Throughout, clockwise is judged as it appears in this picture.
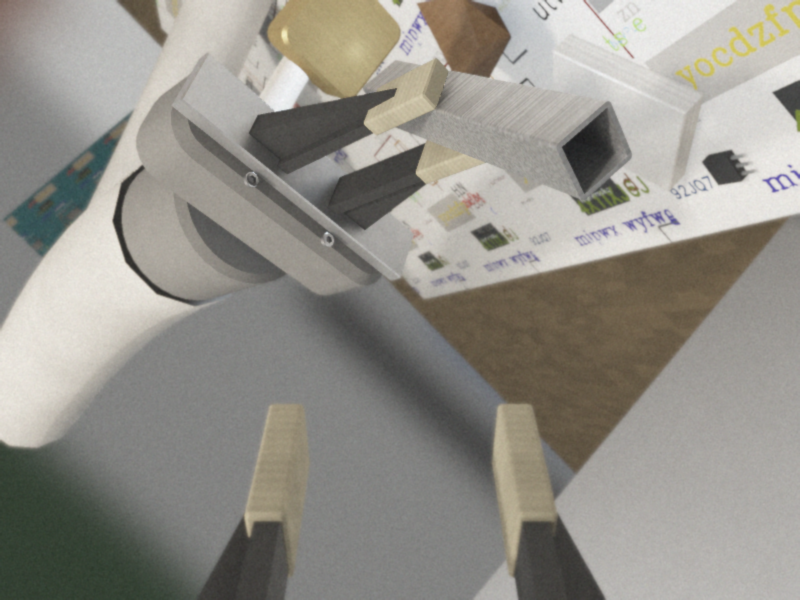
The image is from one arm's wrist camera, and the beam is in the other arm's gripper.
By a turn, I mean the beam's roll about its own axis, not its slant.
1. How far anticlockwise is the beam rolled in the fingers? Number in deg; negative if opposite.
-12

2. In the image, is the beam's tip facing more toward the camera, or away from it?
toward
